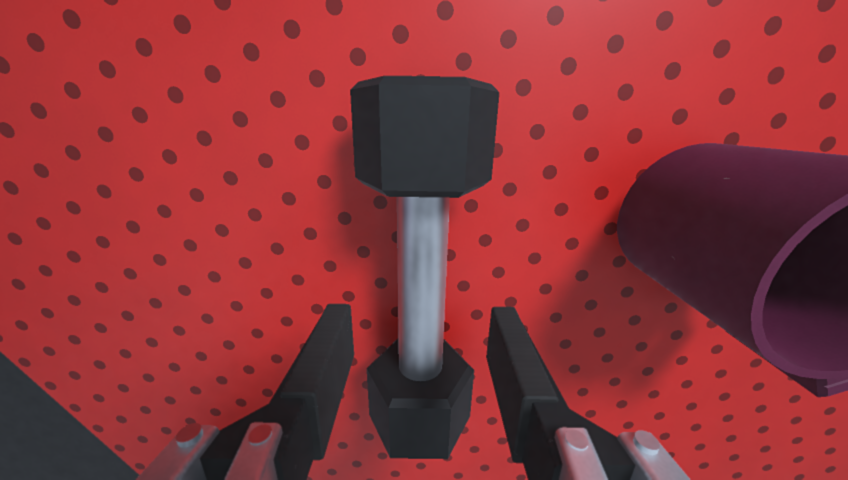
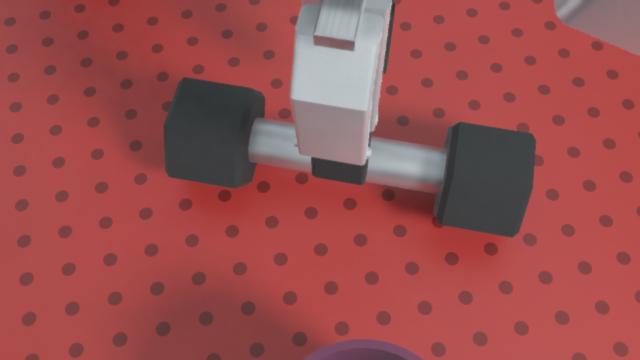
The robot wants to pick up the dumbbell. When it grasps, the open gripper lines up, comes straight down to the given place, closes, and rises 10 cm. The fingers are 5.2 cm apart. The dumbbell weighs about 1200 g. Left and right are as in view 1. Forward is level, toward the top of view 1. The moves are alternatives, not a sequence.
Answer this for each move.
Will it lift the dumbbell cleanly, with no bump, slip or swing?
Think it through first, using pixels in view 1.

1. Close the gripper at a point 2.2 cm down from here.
Open fingertips: (363, 300) and (479, 302)
Their height above the table: 4.3 cm
Way in: clear.
Between the pads: nothing. They close 0.5 cm short of it.
Answer: No.

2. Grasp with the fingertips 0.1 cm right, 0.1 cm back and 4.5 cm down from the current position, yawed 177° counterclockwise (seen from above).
Open fingertips: (373, 275) and (474, 282)
Their height above the table: 2.1 cm
Way in: clear.
The fingers overlap it by 1.7 cm from their tips.
Width at the pads: 2.4 cm
Once gripped, the pads press on it head-on.
Weight: about 1200 g
Center of mass: (421, 284), 0.1 cm horizontally from the middle of where it's gripped
The pads can hold that.
Answer: Yes.
